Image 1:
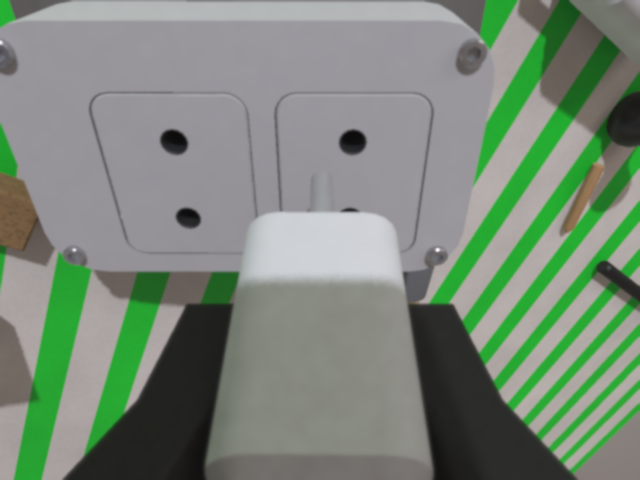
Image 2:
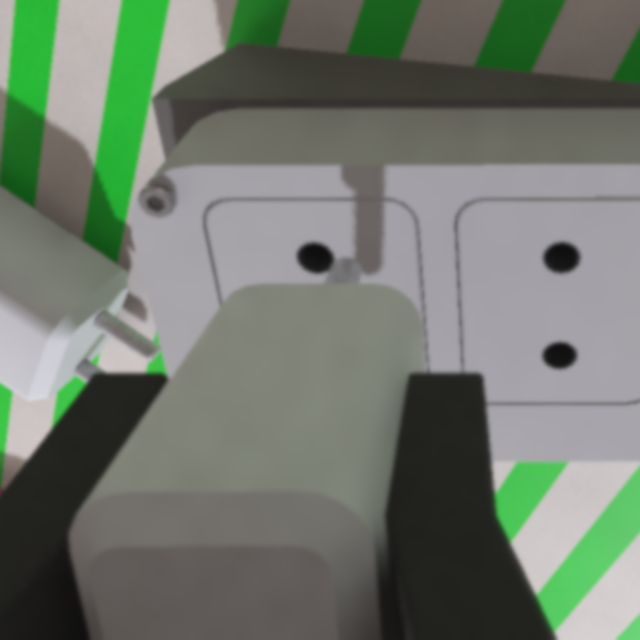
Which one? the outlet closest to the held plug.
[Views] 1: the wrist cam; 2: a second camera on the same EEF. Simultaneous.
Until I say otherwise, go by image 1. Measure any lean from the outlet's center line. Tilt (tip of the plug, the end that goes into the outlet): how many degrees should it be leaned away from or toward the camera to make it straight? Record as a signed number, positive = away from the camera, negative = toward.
8°

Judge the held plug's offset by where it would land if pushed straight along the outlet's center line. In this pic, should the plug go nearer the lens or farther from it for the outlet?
Nearer

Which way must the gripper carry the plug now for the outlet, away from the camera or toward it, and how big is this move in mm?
Toward the camera, 3 mm.

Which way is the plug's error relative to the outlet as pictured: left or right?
Left

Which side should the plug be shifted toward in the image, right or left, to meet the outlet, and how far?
Right, 7 mm
